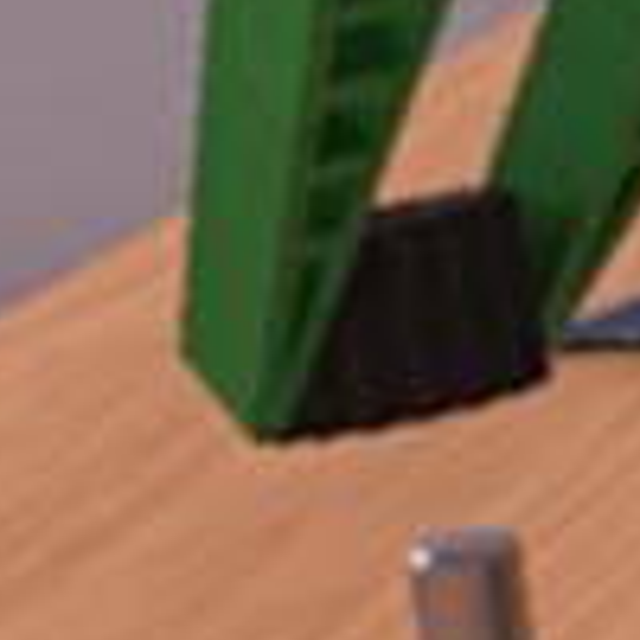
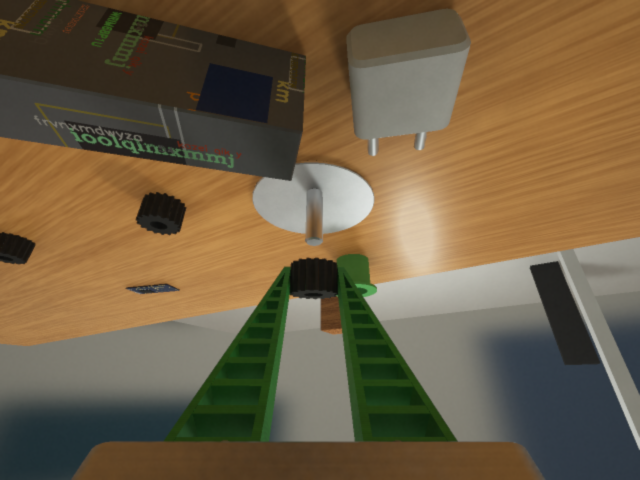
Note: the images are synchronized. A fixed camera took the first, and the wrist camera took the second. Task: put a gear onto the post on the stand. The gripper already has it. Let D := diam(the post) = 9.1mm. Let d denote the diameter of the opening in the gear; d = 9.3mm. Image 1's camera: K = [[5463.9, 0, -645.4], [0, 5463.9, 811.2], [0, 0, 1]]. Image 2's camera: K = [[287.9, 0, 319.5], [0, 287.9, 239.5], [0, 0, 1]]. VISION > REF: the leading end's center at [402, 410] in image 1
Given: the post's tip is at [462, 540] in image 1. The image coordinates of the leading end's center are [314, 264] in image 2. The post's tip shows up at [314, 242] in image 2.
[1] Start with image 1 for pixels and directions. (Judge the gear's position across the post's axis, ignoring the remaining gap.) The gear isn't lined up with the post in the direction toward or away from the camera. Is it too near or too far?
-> Too far
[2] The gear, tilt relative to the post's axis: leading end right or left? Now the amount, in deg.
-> 3° right
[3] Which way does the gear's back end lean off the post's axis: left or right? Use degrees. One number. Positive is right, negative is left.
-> -3
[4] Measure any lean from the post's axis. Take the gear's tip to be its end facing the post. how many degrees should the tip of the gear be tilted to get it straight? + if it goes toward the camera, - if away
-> -5°
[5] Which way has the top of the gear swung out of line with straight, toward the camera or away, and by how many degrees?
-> Away from the camera, 5°
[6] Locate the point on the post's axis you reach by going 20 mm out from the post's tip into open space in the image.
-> [425, 290]
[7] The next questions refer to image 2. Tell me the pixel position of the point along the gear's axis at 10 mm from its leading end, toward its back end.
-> [313, 284]
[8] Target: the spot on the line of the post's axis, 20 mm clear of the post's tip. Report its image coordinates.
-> [313, 279]
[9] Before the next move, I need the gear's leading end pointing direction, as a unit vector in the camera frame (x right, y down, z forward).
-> [0.01, -0.93, 0.37]
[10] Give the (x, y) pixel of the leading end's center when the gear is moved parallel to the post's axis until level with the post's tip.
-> [314, 246]
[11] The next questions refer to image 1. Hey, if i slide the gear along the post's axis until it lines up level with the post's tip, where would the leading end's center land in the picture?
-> [421, 535]
